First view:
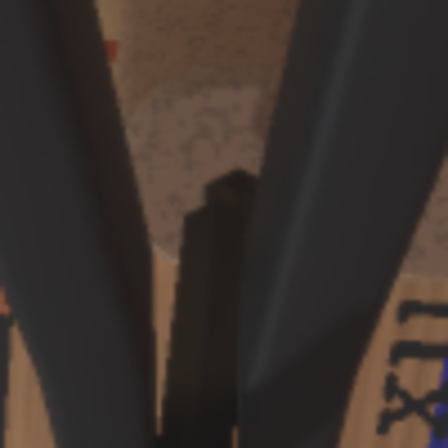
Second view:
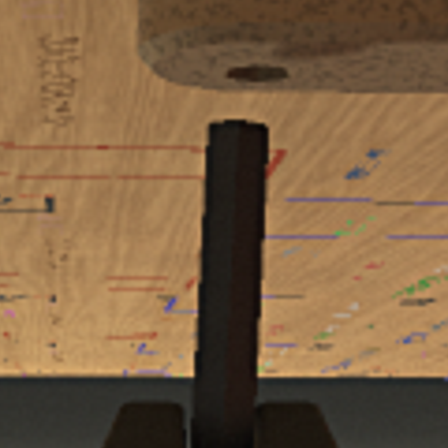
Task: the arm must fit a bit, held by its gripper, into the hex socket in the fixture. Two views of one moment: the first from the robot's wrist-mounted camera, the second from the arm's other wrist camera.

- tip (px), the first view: [216, 230]
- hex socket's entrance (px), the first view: [237, 201]
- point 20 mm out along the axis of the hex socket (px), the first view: [240, 326]
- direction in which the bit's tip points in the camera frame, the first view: [0.05, -0.57, 0.82]
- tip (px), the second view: [238, 126]
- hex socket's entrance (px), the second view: [258, 73]
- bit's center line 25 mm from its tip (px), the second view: [224, 399]
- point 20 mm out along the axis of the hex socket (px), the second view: [259, 290]
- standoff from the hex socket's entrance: 5.0 mm
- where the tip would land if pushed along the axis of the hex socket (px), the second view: [238, 73]
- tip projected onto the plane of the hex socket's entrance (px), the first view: [216, 200]
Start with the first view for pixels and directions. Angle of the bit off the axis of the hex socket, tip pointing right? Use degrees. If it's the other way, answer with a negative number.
3
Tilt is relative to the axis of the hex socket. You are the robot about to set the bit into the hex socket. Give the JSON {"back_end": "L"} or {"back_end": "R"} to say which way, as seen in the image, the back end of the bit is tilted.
{"back_end": "L"}
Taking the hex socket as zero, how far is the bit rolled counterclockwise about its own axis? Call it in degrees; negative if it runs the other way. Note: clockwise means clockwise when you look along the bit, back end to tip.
1
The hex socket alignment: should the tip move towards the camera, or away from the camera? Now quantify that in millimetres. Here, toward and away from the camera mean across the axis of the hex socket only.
away, 0.1 mm
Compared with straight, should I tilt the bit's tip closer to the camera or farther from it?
Closer to the camera.
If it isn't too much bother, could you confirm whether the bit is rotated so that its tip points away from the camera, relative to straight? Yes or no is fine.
Yes
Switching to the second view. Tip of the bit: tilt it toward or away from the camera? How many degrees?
Toward, 3°
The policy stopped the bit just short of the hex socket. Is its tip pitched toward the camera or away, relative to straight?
Its tip is pitched away from the camera.
